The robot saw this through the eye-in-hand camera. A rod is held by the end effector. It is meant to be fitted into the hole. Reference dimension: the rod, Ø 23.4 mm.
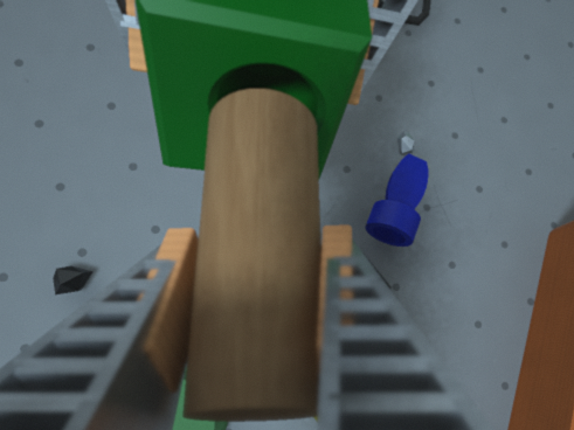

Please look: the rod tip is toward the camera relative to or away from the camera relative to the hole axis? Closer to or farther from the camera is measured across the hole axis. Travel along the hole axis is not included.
Toward

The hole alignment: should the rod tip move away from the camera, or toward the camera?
Away

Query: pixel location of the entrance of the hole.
[268, 112]

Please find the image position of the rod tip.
[263, 131]

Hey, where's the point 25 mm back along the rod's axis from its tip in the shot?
[261, 230]

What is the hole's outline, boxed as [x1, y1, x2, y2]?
[217, 70, 317, 146]

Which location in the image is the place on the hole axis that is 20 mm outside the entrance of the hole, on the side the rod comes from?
[267, 181]

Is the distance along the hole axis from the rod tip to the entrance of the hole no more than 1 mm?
No

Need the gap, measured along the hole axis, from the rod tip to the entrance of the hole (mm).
11

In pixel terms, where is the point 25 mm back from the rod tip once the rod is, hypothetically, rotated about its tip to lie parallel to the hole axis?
[262, 230]

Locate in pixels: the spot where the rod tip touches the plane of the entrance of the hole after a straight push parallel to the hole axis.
[264, 94]
